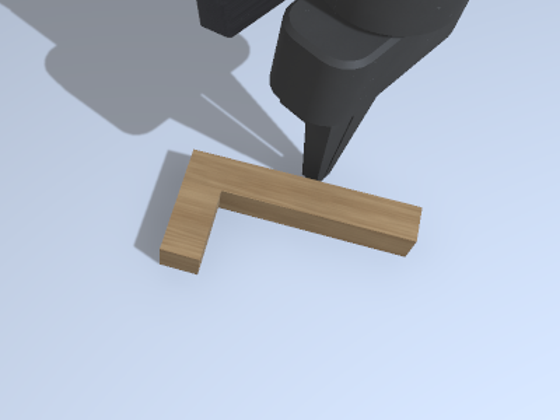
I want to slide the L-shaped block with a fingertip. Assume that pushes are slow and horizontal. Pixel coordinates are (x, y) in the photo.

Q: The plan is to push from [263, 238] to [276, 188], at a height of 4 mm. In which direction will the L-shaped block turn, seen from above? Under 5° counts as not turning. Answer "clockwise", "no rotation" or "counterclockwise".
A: no rotation
